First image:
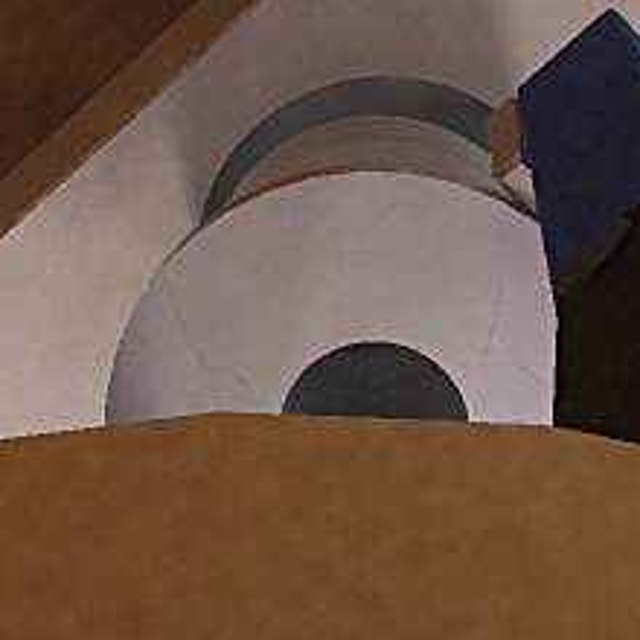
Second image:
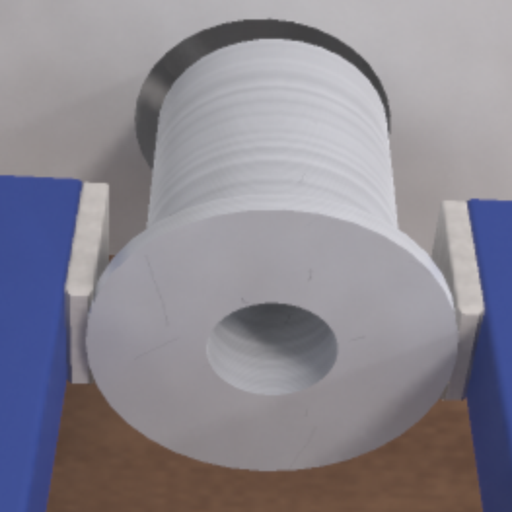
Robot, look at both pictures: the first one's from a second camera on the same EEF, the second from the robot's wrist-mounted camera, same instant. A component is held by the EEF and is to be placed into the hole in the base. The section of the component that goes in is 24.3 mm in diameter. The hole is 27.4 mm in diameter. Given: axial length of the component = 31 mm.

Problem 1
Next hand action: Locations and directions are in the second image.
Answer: It's lined up and straight, so slide it straight in.
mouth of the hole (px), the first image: [386, 261]
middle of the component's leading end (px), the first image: [378, 280]
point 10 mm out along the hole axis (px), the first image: [386, 303]
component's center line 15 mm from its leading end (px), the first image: [376, 347]
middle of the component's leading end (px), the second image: [272, 133]
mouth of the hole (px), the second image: [262, 125]
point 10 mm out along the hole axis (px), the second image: [261, 186]
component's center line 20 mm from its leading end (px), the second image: [272, 264]
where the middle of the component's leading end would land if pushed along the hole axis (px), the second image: [272, 124]
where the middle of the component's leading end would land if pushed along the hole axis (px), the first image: [378, 273]
